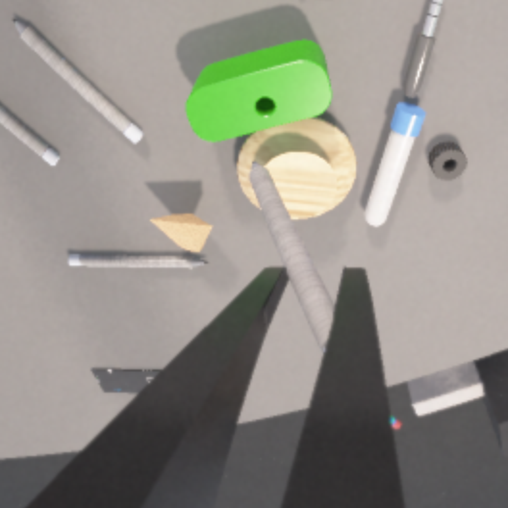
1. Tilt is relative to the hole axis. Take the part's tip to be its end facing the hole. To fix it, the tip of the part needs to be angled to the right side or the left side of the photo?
It needs to be angled to the right side.
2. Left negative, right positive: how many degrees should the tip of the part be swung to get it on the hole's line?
14°
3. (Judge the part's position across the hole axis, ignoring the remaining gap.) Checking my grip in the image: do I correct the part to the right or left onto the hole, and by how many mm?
Right, 2.3 mm
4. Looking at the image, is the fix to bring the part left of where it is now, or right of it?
The fix is to bring it right.
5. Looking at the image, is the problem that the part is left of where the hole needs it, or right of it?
It's left of it.
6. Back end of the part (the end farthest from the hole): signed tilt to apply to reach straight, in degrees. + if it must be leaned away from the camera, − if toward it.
4°
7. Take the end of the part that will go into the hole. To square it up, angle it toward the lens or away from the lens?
Toward the lens
